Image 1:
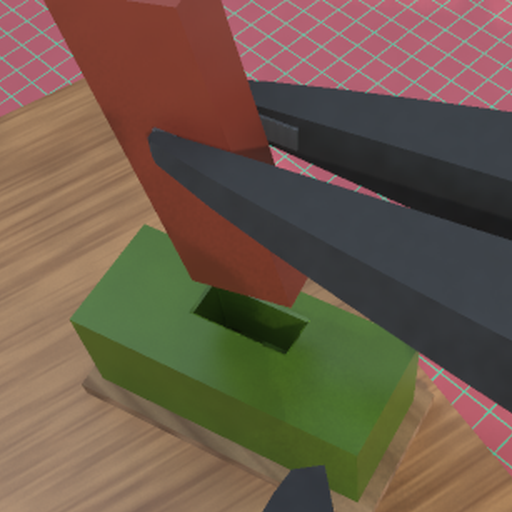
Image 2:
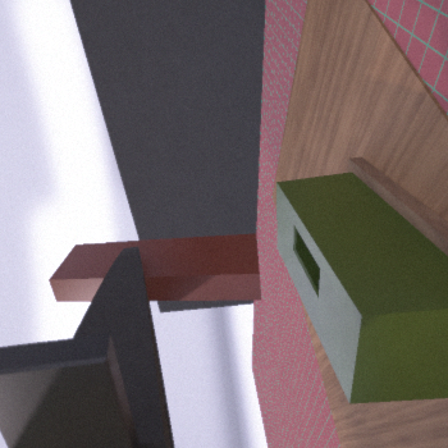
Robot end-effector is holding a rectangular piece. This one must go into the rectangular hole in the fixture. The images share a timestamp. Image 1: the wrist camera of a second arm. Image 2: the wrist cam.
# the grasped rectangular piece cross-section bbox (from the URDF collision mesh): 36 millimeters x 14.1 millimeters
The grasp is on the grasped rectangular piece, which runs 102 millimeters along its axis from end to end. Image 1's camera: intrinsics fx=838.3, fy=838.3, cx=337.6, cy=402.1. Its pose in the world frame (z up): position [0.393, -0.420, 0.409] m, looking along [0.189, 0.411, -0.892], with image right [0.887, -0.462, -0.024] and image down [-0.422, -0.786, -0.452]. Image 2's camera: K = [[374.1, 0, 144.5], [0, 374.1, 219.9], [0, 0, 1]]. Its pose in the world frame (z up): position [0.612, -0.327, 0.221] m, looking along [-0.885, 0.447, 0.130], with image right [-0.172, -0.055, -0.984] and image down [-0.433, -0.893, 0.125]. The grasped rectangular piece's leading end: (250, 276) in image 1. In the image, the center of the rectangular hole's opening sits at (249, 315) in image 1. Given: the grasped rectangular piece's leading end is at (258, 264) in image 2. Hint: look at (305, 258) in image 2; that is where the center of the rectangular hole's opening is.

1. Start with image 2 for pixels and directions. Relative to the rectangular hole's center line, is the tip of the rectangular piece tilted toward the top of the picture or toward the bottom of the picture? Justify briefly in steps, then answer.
Tip at (258, 264)
50 mm back along its center line: (157, 268)
If it were straight, that would be at (155, 275)
The difference has a component of 7.3 px toward the top of the picture
At about 2.0 px/mm, that's 7.3 / 2.0 = 3.6 mm
Its back end leans asin(3.6 / 50) = 4° that way, so its tip points toward the bottom of the picture
Answer: down
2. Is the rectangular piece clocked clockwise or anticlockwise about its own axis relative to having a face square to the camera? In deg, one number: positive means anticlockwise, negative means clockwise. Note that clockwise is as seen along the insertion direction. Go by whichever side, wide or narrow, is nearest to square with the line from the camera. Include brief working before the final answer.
Across its tip, its midline runs from (257, 251) to (259, 276)
Square to the camera, that would run from (257, 249) to (259, 279)
So it's rolled about 33° clockwise
Answer: -33
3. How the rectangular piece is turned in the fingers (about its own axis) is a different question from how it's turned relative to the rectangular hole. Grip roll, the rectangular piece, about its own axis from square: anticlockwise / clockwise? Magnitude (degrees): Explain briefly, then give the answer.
Across its tip, its midline runs from (257, 251) to (259, 276)
Square in the fingers, that would run from (257, 251) to (259, 276)
So it's rolled about 0°
Answer: 0°
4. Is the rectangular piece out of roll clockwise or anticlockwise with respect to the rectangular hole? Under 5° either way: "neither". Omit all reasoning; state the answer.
neither
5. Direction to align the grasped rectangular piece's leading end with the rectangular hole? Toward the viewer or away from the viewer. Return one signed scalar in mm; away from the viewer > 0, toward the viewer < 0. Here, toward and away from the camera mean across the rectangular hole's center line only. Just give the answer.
3.1
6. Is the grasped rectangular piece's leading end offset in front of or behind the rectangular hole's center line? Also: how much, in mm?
in front, 3.1 mm
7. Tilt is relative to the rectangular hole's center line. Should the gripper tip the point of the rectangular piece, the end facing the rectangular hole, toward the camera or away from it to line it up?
Away from it
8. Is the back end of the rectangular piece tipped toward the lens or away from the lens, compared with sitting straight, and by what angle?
Away from the lens, 8°
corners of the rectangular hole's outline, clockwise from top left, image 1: (214, 280), (306, 320), (285, 353), (192, 311)
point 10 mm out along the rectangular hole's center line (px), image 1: (245, 299)
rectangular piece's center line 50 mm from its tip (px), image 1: (200, 159)
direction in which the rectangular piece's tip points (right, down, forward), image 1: [0.18, 0.49, 0.85]
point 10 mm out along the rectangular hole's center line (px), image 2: (283, 260)
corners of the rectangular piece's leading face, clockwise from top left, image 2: (256, 233), (259, 273), (261, 299), (258, 256)
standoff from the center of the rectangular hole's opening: 22.3 mm
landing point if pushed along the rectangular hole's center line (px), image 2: (307, 259)
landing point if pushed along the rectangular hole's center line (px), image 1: (258, 315)
